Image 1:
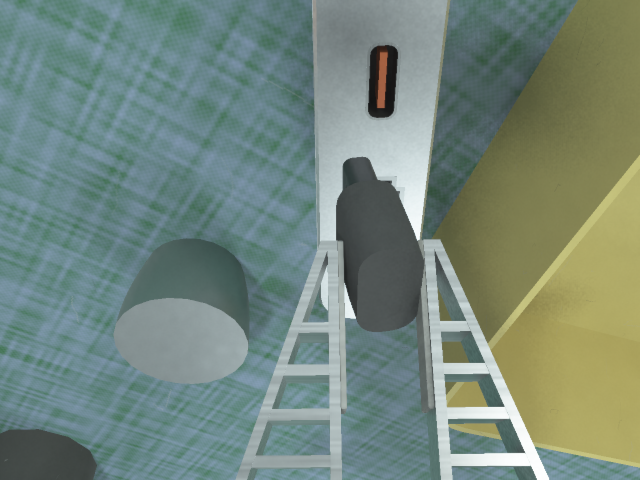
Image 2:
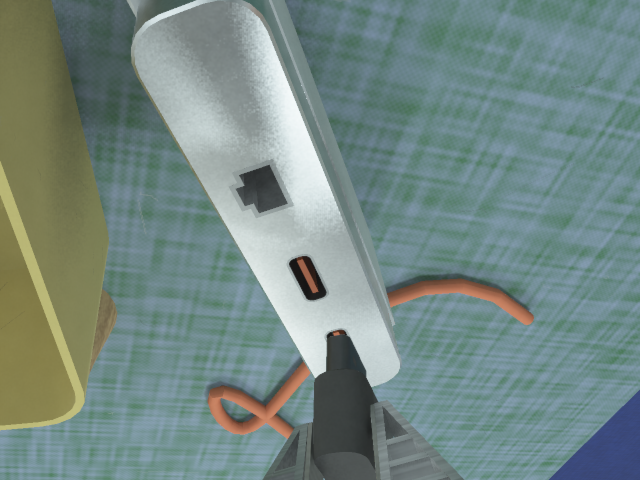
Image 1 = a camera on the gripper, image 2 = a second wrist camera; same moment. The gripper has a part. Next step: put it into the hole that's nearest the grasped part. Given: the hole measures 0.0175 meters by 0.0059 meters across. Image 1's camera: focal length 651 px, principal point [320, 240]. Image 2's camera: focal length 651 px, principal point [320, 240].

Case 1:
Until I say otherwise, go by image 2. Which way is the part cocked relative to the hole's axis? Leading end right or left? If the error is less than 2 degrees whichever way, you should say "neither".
right
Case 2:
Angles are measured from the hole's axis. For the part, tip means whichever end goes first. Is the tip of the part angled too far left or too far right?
Too far right
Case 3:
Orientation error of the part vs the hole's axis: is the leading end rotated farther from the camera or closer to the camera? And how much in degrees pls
closer, 2.7 degrees
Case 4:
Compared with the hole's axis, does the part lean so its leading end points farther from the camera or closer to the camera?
closer
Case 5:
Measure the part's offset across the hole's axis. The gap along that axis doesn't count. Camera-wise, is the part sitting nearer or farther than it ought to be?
nearer
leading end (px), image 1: [355, 193]
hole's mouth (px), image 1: [382, 82]
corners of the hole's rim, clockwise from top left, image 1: [370, 45], [398, 44], [393, 117], [367, 117]
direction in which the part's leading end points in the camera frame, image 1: [-0.16, -0.64, 0.75]
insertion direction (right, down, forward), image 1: [0.00, -0.66, 0.75]
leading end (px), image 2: [347, 355]
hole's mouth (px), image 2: [308, 278]
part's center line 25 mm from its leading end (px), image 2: [348, 465]
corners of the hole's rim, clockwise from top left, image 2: [286, 260], [308, 253], [328, 295], [308, 302]
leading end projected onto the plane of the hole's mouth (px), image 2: [327, 255]
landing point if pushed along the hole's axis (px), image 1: [349, 107]
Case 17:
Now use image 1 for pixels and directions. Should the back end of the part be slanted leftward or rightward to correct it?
It should be slanted leftward.
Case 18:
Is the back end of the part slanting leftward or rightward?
It slants rightward.
